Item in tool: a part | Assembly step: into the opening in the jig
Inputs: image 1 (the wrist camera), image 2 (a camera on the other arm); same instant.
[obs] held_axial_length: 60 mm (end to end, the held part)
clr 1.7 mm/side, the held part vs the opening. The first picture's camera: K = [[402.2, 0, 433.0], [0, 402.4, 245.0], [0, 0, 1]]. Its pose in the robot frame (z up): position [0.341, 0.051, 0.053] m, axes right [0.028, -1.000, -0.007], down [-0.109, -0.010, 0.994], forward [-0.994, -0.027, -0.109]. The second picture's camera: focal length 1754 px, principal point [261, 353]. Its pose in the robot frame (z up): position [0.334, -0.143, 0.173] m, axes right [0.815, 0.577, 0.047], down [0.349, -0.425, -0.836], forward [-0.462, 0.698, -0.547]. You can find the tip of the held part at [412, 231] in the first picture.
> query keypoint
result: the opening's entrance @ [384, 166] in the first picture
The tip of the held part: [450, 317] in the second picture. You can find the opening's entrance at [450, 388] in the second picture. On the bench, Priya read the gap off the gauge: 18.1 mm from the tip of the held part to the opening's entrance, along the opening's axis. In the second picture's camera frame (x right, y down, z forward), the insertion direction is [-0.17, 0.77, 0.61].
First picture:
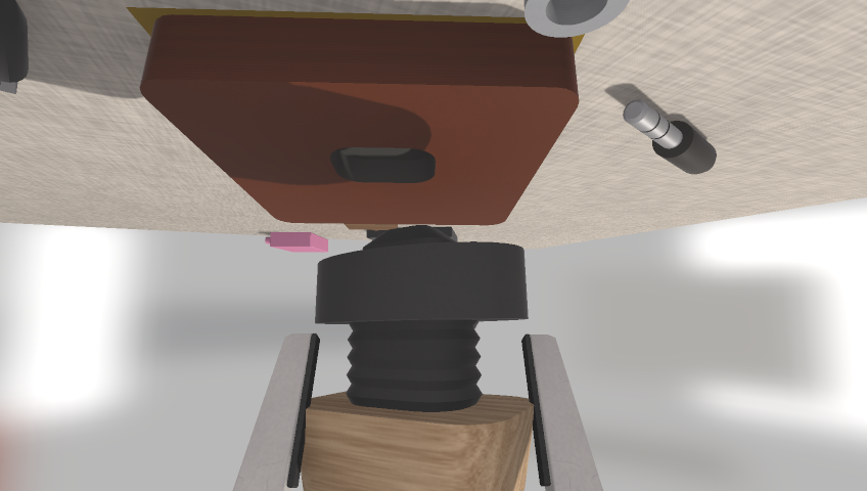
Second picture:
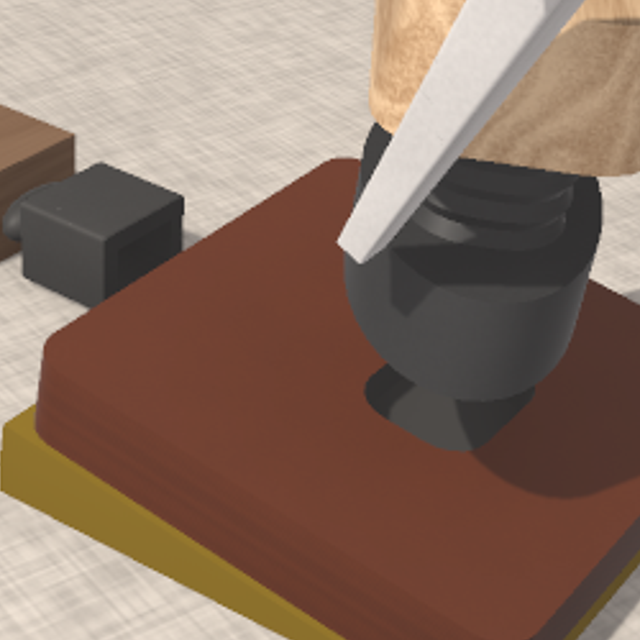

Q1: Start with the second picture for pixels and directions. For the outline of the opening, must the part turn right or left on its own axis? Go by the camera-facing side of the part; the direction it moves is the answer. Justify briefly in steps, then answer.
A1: Across its leading end, its midline runs from [418, 312] to [482, 321]
Matched to the opening, that would run from [422, 303] to [477, 330]
So it's rolled about 31° right
=> left
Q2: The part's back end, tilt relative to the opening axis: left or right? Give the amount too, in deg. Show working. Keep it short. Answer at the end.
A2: Leading end at [450, 317]
30 mm back along its center line: [491, 139]
If it were straight, that would be at [502, 143]
The difference has a component of 11.8 px left
At about 7.41 px/mm, that's 11.8 / 7.41 = 1.6 mm
Its back end leans asin(1.6 / 30) = 3° that way, so its leading end points right
=> left, 3°
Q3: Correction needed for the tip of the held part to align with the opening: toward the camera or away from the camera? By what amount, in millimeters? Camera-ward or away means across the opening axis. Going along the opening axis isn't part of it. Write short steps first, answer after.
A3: The second picture: leading end at [450, 317], opening at [450, 388]
The first picture: leading end at [412, 231], opening at [384, 166]
Let g be the gap along the axis, d the offset away from the second picture's camera, and s the offset to the right in the second picture
s ≈ -3.3 mm
In the second picture it looks 10.0 mm out along the axis: 0.8 g + 0.61 d = 10.0
In the first picture it looks 8.0 mm across the axis (right is positive): -0.89 d - 0.45 s = 8.0
Solving: g = 18.1 mm, d = -7.3 mm
=> away, 7.3 mm
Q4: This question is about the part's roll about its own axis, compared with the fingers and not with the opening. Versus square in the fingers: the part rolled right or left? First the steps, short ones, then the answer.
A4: Across its leading end, its midline runs from [418, 312] to [482, 321]
Square in the fingers, that would run from [422, 303] to [477, 330]
So it's rolled about 31° right
=> right
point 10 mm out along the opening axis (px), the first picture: [383, 201]
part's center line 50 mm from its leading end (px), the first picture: [413, 436]
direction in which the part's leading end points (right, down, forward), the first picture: [-0.01, -0.98, 0.21]
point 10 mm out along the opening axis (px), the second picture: [466, 338]
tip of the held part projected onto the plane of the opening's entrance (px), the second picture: [421, 410]
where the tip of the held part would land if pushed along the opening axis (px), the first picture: [413, 168]
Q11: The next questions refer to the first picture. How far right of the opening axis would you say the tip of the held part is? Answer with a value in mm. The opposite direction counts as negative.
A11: 8.0
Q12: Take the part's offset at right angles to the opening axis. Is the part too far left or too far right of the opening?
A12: right
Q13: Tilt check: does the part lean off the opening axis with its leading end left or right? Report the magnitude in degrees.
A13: left, 1°
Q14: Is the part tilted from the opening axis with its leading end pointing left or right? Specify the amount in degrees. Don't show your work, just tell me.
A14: left, 1°
